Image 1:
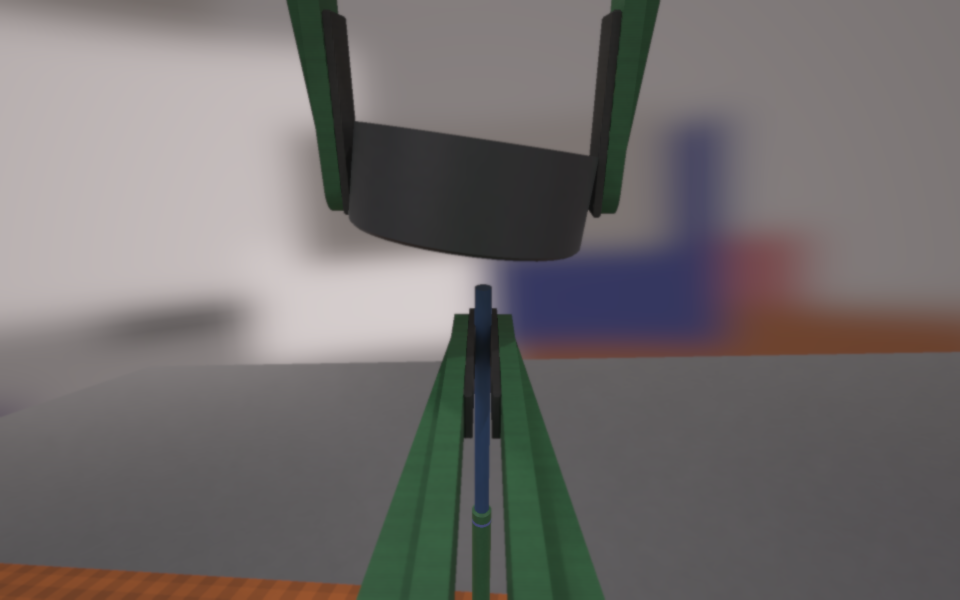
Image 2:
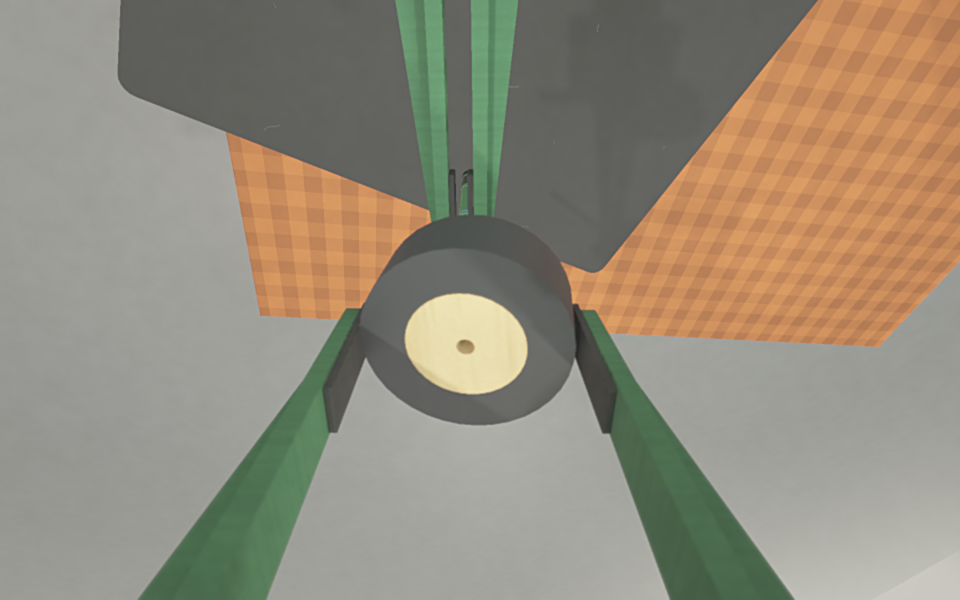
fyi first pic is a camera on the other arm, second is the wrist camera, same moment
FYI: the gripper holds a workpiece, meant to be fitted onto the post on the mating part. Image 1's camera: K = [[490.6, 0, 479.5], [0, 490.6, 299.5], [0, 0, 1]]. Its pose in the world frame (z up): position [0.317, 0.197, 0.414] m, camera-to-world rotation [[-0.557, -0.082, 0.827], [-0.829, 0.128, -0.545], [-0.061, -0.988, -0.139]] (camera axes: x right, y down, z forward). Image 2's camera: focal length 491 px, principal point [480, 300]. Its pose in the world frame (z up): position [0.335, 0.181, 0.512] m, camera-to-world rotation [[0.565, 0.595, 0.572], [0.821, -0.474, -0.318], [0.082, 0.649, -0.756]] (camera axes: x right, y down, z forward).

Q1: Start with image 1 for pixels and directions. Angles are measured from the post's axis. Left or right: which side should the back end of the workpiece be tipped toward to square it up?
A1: Left
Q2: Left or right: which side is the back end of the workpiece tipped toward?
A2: Right
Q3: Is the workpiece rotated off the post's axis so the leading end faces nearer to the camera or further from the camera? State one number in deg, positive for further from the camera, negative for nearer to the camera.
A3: -6
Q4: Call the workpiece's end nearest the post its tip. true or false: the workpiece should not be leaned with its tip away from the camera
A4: false
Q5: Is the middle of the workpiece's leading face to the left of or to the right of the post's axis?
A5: Left
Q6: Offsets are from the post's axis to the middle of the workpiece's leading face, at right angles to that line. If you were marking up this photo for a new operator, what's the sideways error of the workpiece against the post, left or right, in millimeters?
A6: Left, 4.0 mm
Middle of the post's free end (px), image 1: [483, 287]
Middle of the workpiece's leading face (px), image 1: [465, 232]
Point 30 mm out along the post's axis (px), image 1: [484, 154]
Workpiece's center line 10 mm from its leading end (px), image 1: [471, 187]
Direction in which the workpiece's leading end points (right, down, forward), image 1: [-0.14, 0.94, 0.30]
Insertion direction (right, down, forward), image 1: [0.00, 0.91, 0.41]
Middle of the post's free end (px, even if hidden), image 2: [462, 283]
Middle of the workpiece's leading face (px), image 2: [476, 302]
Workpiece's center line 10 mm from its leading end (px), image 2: [471, 323]
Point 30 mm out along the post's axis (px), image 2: [459, 333]
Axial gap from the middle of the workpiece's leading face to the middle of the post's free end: 1.31 cm
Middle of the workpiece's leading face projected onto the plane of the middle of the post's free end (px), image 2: [476, 283]
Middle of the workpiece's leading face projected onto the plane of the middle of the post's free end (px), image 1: [466, 287]
